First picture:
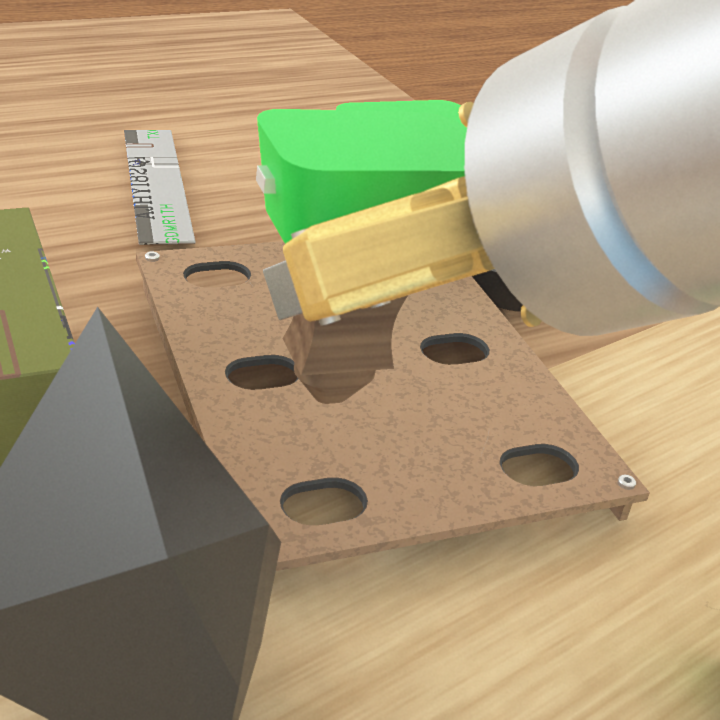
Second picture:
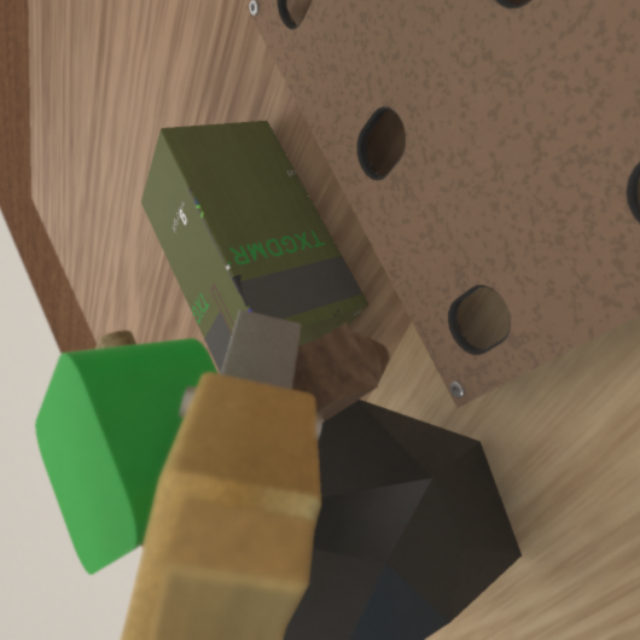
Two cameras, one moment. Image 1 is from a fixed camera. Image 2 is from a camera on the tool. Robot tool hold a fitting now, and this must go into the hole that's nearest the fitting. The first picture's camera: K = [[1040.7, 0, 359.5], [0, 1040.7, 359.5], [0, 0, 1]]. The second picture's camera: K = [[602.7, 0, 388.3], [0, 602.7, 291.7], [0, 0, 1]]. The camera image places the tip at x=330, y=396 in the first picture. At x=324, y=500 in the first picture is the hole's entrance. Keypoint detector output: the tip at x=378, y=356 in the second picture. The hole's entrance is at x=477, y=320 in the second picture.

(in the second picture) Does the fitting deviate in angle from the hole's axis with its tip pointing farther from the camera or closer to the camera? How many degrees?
3 degrees farther
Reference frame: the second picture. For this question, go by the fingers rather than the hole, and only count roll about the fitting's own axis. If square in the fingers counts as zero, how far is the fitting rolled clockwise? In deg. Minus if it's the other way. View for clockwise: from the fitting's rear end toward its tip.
22
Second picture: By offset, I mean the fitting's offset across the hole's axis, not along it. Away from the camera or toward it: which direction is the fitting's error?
Away from the camera.
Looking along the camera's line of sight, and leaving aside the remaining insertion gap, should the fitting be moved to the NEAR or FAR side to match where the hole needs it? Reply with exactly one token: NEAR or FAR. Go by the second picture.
NEAR
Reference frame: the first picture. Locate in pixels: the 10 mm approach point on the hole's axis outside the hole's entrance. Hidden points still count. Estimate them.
x=327, y=475
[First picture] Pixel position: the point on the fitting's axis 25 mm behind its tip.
x=343, y=321
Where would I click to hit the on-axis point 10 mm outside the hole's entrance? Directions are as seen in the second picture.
x=455, y=329
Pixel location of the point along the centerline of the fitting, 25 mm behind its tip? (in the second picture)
x=303, y=386
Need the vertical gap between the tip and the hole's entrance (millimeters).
39
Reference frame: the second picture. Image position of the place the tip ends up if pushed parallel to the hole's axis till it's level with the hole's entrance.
x=472, y=318
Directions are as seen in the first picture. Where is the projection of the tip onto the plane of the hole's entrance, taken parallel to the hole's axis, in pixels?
x=318, y=498
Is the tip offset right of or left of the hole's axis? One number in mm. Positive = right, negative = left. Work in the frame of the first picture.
-2
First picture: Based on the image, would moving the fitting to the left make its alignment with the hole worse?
Yes
